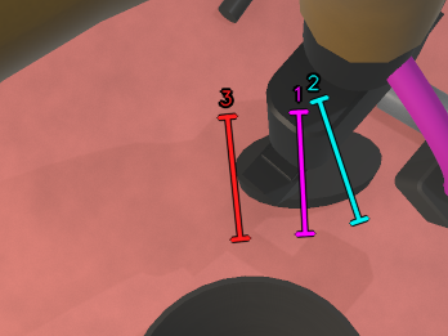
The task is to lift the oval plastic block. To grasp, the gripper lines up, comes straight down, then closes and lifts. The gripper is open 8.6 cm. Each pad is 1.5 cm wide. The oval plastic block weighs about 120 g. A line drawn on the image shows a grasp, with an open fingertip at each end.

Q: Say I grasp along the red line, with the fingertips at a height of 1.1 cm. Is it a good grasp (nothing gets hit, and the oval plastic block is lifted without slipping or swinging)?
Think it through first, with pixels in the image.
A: Open fingertips: (227, 116) and (240, 238)
Way in: clear.
The fingers overlap it by 2.4 cm from their tips.
They meet a corner or a slope.
That's too steep for friction to hold.
Answer: No
